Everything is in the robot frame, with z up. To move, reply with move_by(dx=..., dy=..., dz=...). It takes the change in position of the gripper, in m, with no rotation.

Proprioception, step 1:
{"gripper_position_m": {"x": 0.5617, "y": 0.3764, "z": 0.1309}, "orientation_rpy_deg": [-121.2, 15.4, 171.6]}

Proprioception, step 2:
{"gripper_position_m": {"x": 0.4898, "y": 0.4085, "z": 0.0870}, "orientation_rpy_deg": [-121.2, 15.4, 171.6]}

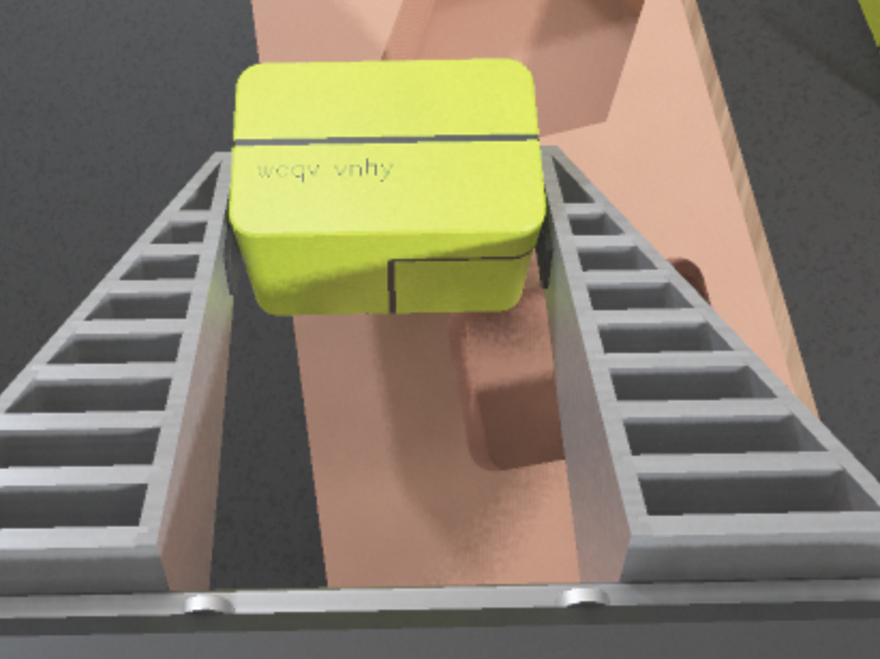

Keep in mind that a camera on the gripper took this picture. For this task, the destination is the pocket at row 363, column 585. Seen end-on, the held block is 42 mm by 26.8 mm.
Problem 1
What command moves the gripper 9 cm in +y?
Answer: move_by(dx=0.0000, dy=0.0900, dz=0.0000)
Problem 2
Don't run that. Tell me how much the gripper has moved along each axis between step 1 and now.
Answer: {"x": -0.0719, "y": 0.0321, "z": -0.0439}
